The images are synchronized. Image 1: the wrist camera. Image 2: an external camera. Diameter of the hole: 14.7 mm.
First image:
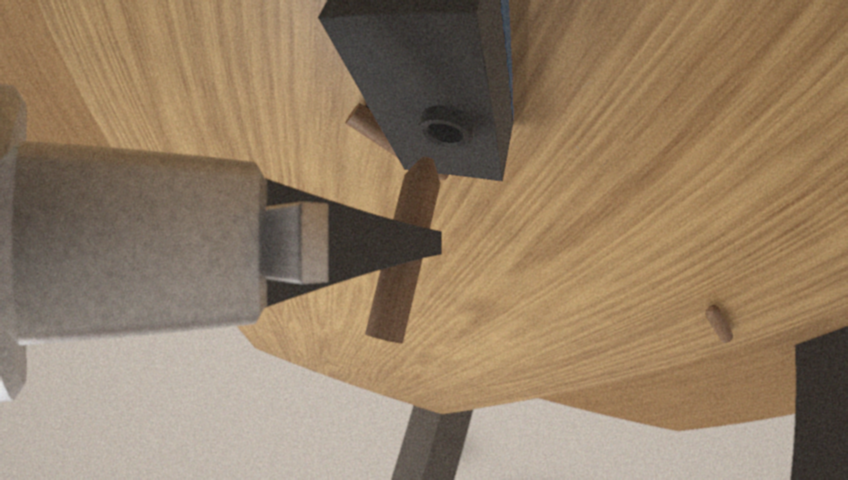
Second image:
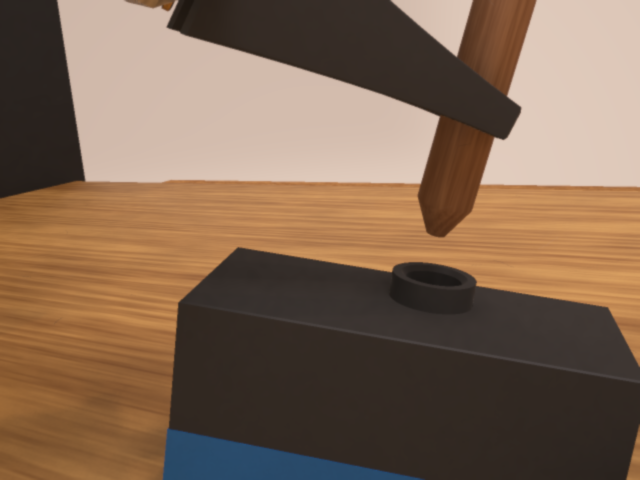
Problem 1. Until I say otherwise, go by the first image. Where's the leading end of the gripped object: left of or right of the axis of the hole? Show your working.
Tip at (427, 159), hole at (444, 135)
Gap along the axis ≈ 11.7 mm
Pushed straight in, it lands at (434, 133)
Its miss has a component of 10.1 px left
Scale that way ≈ 2.59 px/mm
Offset = 10.1 / 2.59 = 3.9 mm
Final answer: Left

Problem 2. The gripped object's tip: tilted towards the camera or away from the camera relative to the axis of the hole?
Towards
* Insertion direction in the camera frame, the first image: [0.23, -0.94, 0.27]
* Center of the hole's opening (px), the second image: (434, 275)
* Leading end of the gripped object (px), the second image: (435, 234)
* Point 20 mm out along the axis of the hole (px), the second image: (446, 200)
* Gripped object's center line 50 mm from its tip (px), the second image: (494, 35)
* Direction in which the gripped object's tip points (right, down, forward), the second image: [-0.23, 0.93, 0.30]
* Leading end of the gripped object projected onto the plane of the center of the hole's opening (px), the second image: (428, 278)

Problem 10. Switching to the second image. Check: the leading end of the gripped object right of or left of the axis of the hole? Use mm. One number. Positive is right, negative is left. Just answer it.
-1.4

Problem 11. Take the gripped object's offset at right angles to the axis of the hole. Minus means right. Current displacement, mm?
1.4 mm

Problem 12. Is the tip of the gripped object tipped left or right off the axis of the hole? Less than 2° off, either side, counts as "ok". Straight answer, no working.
Left

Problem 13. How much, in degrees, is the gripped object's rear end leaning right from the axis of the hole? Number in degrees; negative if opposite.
7
